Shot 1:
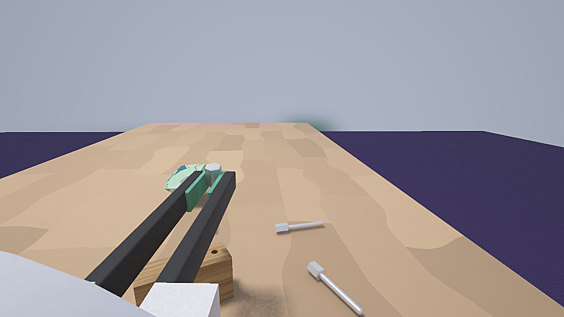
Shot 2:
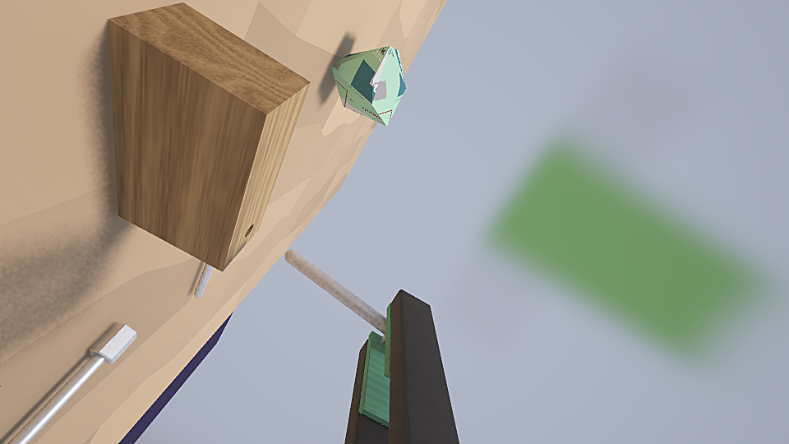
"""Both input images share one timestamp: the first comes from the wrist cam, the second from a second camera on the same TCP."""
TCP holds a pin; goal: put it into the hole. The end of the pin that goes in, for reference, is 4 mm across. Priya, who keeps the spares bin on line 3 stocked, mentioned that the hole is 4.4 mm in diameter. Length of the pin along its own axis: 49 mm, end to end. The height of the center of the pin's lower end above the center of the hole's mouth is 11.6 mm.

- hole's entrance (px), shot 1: x=214, y=251
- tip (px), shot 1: x=216, y=234
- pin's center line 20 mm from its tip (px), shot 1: x=215, y=208
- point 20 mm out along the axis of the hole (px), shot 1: x=212, y=223
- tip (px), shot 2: x=286, y=252
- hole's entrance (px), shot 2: x=249, y=230
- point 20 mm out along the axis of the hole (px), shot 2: x=311, y=265
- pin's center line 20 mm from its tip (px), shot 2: x=341, y=293
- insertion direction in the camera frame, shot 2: [-0.85, -0.51, -0.12]
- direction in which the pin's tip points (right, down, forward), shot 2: [-0.81, -0.59, 0.05]
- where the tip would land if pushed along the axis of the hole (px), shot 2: x=250, y=232
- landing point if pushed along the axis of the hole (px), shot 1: x=217, y=249
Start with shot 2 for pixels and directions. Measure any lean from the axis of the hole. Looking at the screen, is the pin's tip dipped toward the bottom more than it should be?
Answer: No
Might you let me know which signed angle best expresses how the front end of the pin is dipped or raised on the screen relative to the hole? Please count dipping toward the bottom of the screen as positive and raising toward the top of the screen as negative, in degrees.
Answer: -7.2°
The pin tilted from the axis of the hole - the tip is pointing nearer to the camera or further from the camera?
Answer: further
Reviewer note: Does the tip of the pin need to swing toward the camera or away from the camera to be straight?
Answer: The tip needs to swing 8.1° toward the camera.
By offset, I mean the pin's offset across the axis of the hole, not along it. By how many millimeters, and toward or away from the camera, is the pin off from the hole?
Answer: 2.3 mm away from the camera.
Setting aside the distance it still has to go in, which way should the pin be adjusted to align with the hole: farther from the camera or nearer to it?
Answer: Nearer
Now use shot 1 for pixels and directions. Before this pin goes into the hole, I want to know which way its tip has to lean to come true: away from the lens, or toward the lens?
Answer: Toward the lens
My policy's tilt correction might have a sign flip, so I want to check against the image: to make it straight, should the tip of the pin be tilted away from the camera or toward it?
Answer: The tip should be tilted toward the camera.
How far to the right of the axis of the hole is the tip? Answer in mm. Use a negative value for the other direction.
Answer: 1.6
